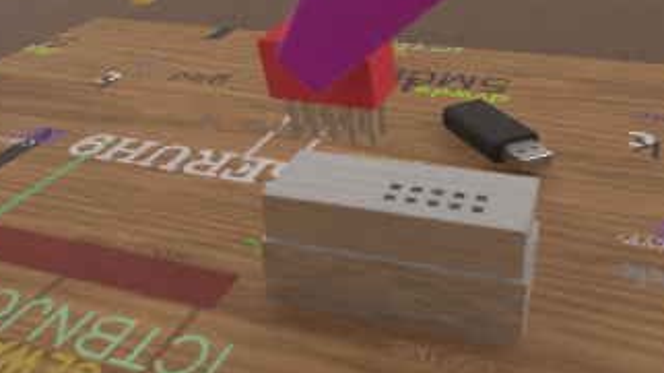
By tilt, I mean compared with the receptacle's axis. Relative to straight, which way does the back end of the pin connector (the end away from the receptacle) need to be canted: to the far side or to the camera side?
Far side
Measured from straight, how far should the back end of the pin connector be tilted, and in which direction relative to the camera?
6°, away from the camera
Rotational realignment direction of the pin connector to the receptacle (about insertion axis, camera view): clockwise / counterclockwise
counterclockwise
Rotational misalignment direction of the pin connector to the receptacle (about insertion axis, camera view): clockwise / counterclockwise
clockwise
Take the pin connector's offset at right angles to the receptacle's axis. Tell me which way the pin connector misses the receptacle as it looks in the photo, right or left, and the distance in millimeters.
Left, 21 millimeters
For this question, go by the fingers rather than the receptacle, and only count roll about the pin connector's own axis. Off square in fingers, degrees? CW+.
+9°
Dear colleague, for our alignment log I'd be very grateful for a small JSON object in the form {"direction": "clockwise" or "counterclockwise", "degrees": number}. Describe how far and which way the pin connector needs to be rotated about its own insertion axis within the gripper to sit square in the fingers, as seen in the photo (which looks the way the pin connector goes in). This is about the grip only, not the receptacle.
{"direction": "counterclockwise", "degrees": 9}
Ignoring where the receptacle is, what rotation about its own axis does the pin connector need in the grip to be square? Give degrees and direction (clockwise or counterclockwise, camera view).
9° counterclockwise
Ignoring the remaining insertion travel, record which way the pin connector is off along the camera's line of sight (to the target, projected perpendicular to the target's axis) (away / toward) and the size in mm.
Away, 7 mm
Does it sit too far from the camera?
Yes.
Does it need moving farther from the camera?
No.
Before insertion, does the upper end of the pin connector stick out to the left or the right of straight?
left
